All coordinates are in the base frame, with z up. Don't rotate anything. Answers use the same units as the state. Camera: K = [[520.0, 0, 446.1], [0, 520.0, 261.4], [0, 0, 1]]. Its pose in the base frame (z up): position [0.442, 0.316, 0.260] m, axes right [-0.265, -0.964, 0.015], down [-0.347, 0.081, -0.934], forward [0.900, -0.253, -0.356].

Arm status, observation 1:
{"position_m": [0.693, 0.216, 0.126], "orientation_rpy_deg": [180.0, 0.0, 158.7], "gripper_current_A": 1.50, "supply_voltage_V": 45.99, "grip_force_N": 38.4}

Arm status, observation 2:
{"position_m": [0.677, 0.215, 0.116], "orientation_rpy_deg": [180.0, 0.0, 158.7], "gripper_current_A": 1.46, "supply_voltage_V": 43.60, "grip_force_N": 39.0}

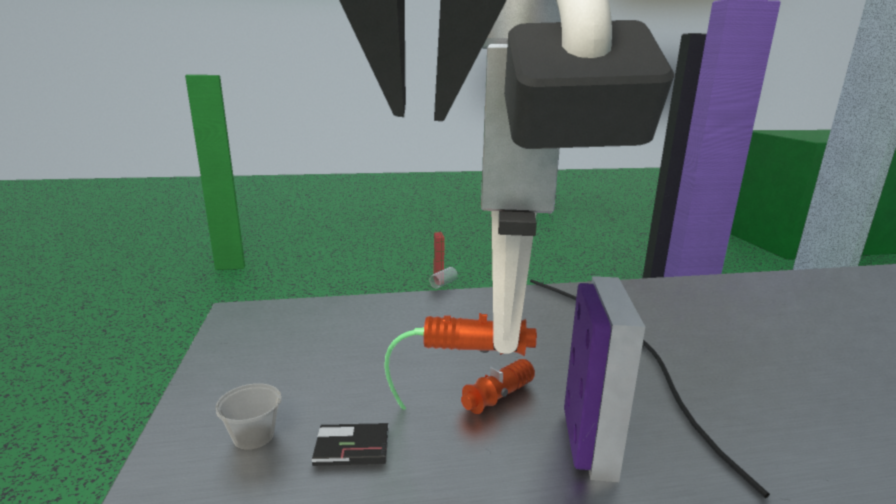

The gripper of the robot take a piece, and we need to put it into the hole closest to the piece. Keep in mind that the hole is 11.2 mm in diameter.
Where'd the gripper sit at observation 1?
[0.693, 0.216, 0.126]
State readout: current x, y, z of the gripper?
[0.677, 0.215, 0.116]
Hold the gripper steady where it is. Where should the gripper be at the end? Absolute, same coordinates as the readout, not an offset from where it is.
[0.677, 0.215, 0.116]
